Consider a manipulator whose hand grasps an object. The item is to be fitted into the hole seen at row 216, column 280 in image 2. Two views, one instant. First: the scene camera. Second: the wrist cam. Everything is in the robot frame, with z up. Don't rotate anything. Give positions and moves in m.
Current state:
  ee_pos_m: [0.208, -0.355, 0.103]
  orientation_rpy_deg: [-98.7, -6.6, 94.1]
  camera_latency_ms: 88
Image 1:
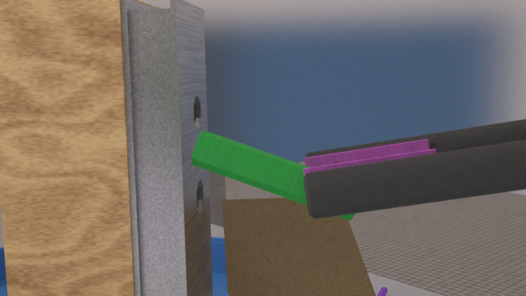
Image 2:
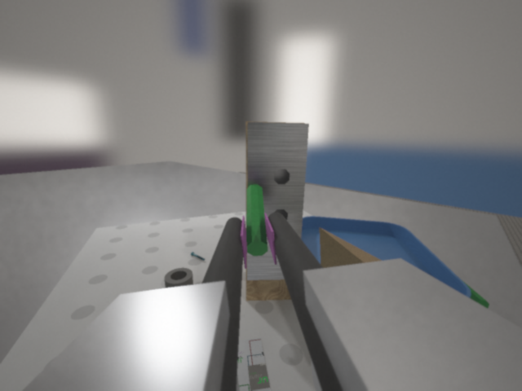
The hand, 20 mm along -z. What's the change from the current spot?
[0.000, 0.000, -0.020]
